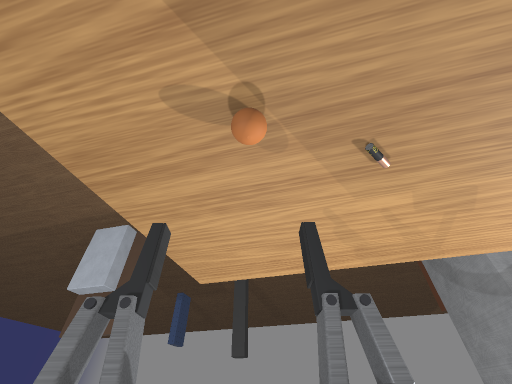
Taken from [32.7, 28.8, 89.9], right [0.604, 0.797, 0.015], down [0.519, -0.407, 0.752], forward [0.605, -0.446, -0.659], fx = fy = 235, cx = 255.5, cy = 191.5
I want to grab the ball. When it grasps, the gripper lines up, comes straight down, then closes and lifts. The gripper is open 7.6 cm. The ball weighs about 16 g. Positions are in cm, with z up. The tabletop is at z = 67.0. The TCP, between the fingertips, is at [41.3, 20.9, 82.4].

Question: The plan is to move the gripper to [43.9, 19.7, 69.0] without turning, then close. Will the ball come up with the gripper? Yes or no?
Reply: Yes

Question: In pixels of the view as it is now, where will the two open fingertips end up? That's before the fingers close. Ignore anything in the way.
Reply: [212, 133] and [284, 133]

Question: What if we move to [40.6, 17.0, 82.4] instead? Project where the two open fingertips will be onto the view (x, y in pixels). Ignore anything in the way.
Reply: [121, 244] and [241, 243]

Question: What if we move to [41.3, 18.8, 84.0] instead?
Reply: [140, 263] and [272, 262]
